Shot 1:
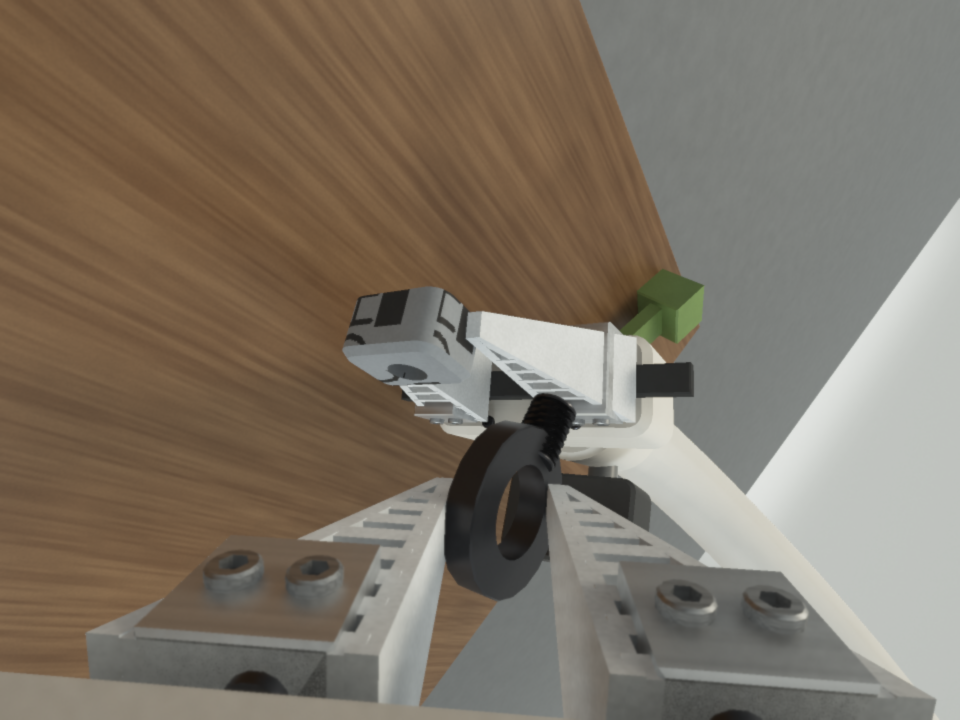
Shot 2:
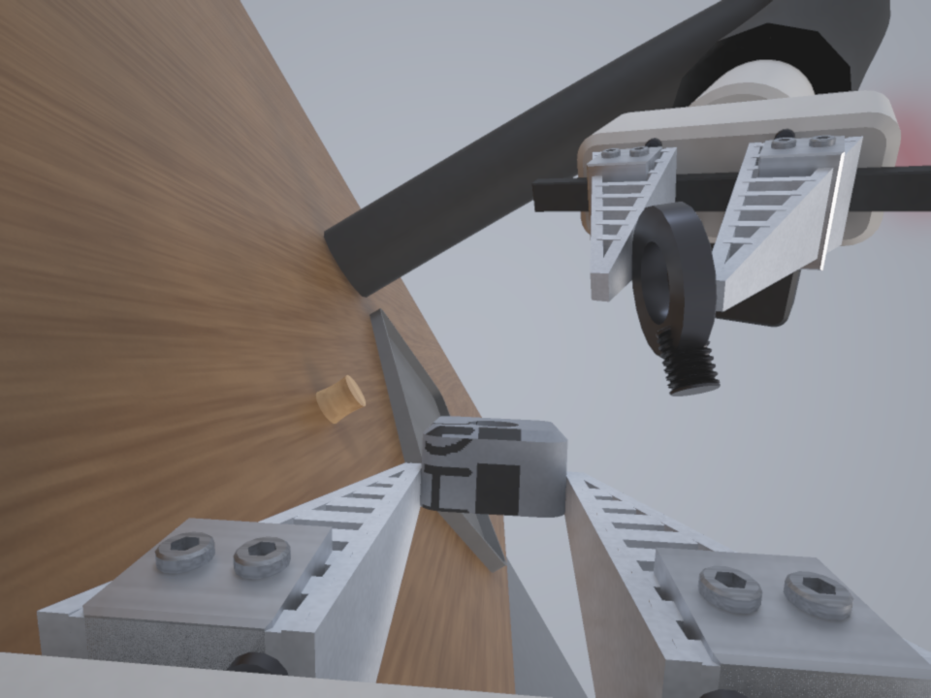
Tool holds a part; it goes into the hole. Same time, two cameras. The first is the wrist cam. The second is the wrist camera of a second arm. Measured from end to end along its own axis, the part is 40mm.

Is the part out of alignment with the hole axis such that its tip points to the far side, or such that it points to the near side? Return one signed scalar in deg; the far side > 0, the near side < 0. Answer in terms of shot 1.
+7

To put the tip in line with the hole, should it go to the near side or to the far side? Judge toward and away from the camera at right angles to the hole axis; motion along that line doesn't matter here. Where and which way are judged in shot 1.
Far side
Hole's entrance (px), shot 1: (407, 372)
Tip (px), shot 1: (554, 406)
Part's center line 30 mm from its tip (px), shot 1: (495, 537)
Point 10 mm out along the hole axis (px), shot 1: (398, 410)
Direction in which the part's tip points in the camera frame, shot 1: [0.43, -0.77, 0.48]
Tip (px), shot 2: (695, 391)
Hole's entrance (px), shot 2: (494, 423)
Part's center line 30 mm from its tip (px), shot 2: (662, 255)
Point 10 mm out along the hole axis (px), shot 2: (496, 375)
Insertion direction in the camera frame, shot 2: [-0.04, 1.00, -0.02]
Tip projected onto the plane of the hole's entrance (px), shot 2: (693, 434)
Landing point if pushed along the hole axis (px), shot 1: (559, 368)

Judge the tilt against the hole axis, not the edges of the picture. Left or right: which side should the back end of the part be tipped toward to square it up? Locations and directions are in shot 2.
Right

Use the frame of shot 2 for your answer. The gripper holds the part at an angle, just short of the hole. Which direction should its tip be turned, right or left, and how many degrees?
Left, 12 degrees

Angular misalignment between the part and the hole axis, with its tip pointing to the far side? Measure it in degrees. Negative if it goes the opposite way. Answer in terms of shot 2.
-13

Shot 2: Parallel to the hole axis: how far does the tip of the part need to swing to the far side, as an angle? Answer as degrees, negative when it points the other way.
+13
